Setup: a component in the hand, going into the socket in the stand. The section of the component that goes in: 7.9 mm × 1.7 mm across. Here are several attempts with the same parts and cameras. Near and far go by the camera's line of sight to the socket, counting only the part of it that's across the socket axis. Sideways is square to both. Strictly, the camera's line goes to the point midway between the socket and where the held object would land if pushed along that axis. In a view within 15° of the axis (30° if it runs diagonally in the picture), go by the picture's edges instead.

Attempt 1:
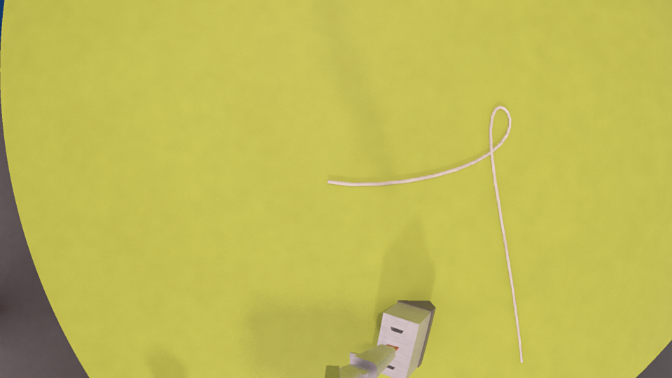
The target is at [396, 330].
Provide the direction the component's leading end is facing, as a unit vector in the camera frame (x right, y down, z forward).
[0.61, 0.04, 0.79]

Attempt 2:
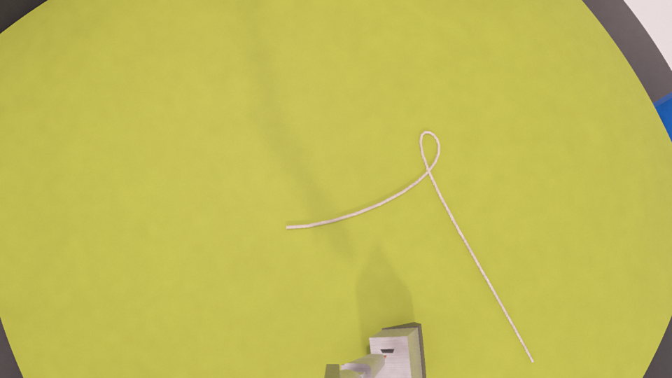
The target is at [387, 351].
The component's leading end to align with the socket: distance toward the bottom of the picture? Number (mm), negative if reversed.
-0.4
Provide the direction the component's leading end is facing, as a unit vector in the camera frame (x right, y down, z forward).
[0.49, 0.17, 0.85]

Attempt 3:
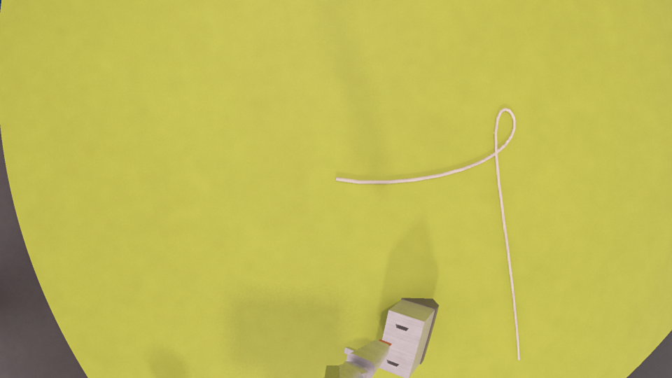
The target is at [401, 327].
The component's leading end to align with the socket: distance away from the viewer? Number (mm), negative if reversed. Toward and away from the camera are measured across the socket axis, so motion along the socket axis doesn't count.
0.2
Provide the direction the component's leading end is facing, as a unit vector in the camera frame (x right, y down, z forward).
[0.54, 0.01, 0.84]

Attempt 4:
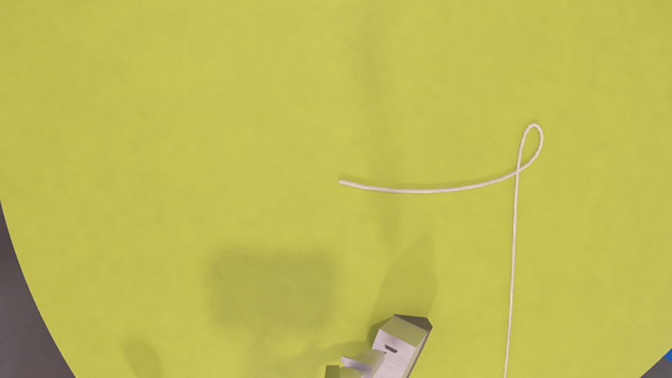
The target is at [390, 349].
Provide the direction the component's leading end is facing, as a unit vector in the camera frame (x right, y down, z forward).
[0.49, 0.13, 0.86]

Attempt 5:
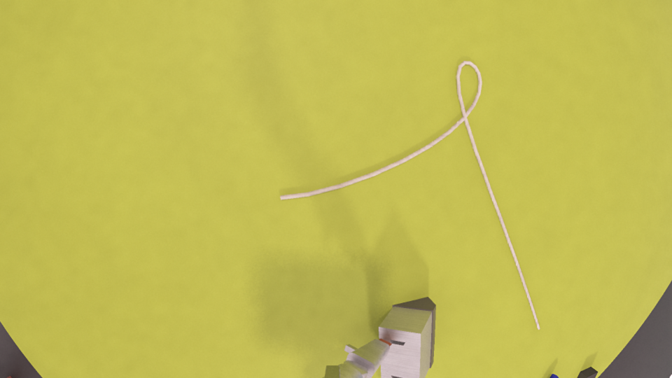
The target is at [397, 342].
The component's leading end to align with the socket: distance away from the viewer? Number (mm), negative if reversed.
-3.5
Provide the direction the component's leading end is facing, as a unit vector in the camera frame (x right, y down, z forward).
[0.54, 0.00, 0.84]

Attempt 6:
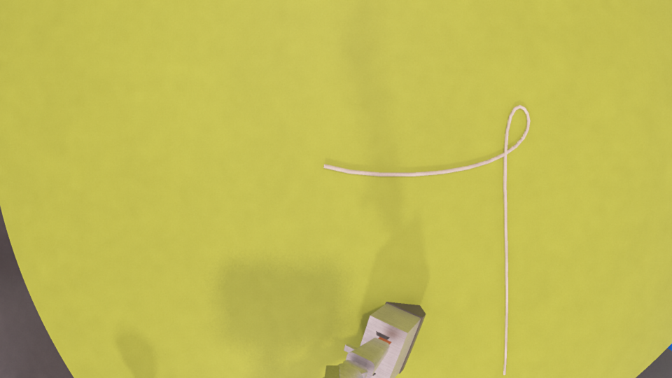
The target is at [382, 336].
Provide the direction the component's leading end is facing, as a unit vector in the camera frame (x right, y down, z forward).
[0.53, -0.02, 0.85]

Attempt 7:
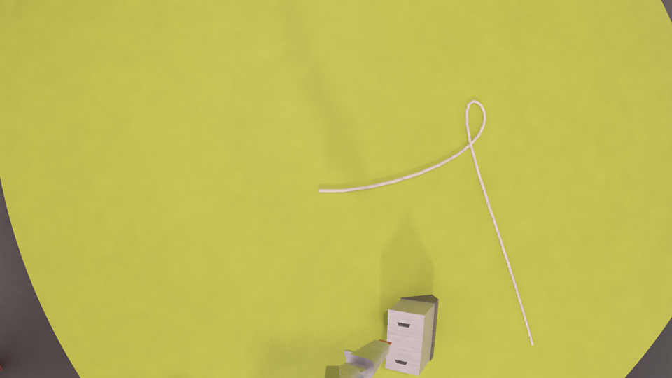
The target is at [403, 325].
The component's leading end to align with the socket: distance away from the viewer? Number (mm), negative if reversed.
0.0
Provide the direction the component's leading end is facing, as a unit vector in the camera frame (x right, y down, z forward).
[0.54, 0.00, 0.84]

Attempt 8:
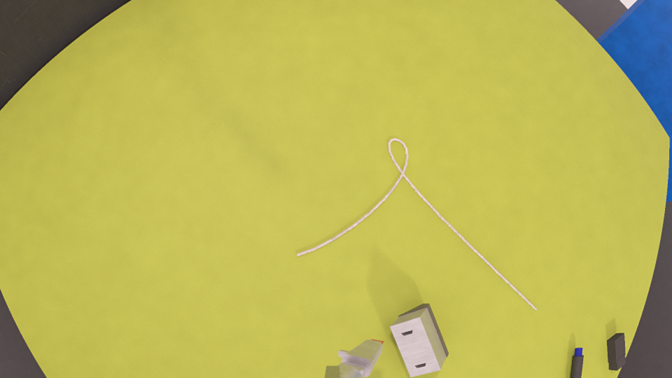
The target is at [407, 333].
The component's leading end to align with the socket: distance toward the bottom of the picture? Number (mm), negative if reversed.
15.6
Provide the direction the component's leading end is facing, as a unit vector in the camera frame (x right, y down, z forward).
[0.46, 0.01, 0.89]
